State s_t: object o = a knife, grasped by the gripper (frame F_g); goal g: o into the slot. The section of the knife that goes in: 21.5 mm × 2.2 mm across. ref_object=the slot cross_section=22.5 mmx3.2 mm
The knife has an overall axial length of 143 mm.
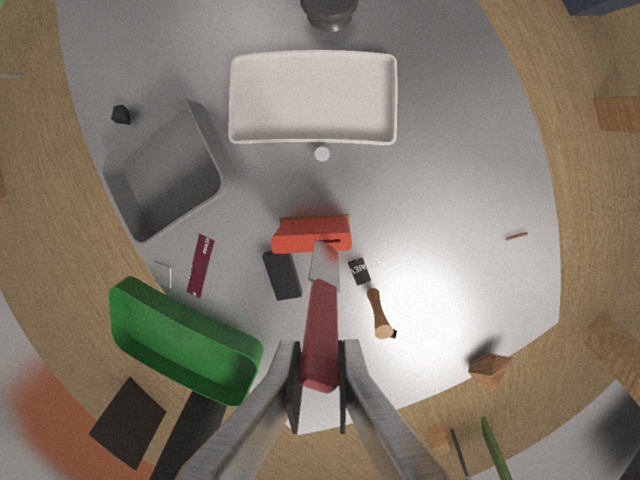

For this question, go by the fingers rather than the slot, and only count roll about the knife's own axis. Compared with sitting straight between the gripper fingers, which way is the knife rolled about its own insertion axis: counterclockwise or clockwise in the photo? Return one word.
clockwise
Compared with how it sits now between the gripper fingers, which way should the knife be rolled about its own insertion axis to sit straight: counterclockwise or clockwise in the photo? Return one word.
counterclockwise
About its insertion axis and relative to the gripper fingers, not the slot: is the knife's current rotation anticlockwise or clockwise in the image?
clockwise
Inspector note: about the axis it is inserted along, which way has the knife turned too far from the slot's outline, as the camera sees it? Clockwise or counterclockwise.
clockwise
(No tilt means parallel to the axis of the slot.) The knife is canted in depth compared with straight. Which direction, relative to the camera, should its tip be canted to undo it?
Away from the camera
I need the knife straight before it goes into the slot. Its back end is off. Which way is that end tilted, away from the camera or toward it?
Away from the camera.
